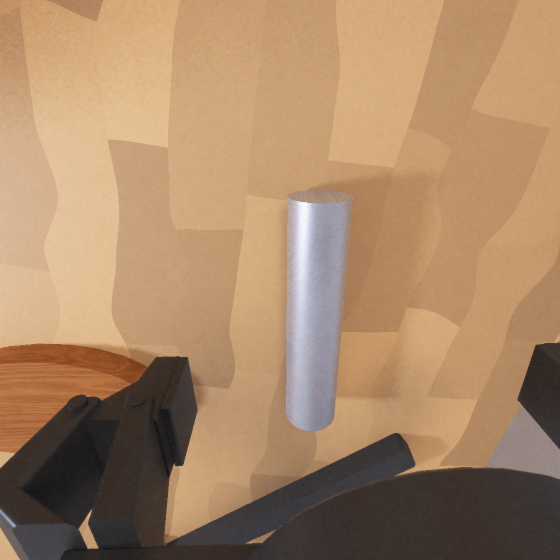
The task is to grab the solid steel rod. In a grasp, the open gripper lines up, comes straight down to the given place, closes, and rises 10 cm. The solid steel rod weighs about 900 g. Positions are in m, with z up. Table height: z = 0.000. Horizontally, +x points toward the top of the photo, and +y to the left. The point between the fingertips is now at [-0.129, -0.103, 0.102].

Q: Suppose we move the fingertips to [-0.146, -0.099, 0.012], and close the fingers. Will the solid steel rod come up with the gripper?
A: Yes

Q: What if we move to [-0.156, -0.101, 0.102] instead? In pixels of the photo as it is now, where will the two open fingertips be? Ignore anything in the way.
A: [196, 442] and [497, 432]

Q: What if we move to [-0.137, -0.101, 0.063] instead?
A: [209, 337] and [456, 328]

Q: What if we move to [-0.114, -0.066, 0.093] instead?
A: [81, 331] and [410, 319]

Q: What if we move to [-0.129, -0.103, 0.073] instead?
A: [208, 333] and [477, 323]
